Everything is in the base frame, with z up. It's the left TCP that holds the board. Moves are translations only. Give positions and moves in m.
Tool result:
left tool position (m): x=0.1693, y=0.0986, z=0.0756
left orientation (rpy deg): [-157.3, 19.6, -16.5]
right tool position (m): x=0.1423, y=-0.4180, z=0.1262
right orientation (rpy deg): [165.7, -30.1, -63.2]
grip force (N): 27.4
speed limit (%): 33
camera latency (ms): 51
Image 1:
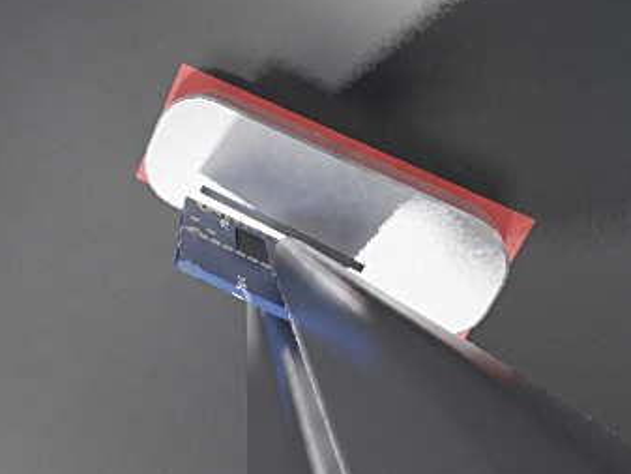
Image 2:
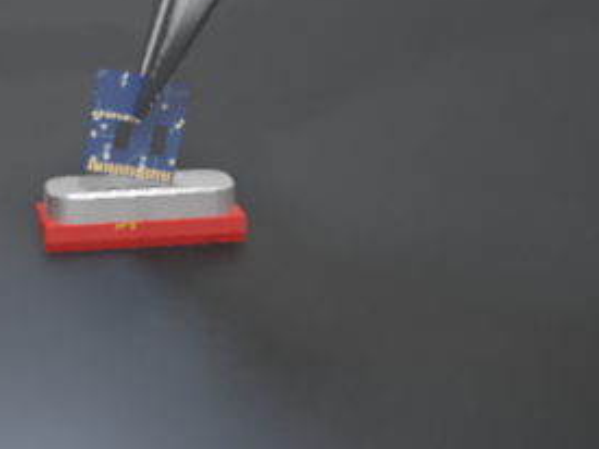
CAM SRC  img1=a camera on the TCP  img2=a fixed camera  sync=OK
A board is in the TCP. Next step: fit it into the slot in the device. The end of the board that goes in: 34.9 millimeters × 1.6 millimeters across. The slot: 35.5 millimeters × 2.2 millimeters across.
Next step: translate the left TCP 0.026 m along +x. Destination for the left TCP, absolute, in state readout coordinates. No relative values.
x=0.1953, y=0.0986, z=0.0756
